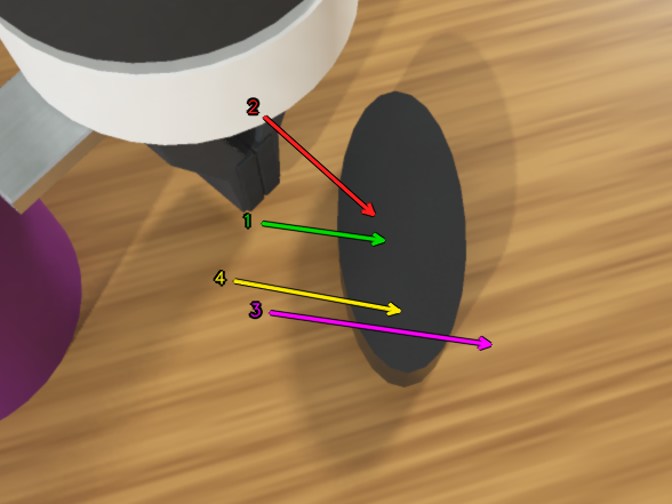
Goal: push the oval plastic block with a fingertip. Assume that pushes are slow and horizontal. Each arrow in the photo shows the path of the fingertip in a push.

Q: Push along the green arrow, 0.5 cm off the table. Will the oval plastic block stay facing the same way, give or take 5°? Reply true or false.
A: true
